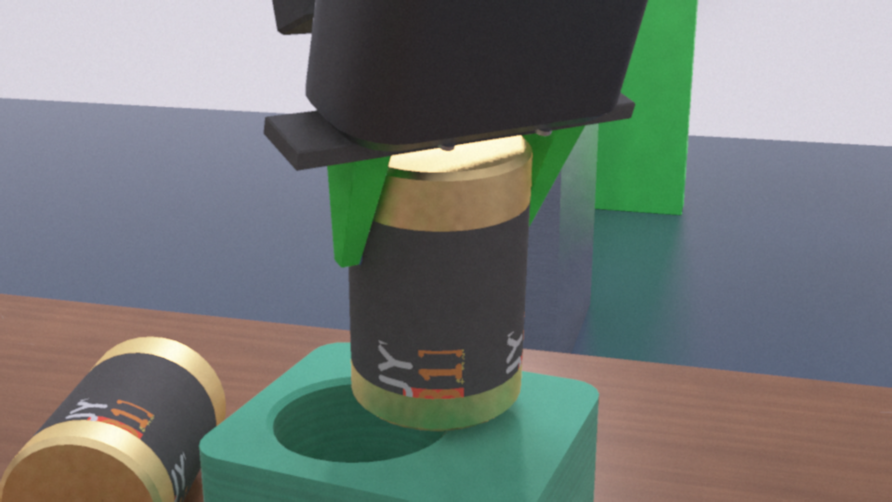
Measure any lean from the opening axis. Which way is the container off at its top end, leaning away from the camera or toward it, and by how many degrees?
Toward the camera, 6°
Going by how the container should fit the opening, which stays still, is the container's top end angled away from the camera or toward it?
The top end is angled 6 degrees toward the camera.
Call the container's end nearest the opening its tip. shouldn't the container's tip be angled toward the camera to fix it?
yes
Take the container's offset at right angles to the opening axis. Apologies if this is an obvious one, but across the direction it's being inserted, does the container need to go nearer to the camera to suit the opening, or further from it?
nearer
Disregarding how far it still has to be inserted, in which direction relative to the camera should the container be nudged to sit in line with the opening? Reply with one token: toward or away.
toward
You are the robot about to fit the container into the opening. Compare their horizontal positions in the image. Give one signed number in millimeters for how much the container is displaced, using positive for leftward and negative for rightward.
-25 mm
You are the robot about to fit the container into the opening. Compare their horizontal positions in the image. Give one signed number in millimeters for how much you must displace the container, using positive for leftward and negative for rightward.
+25 mm
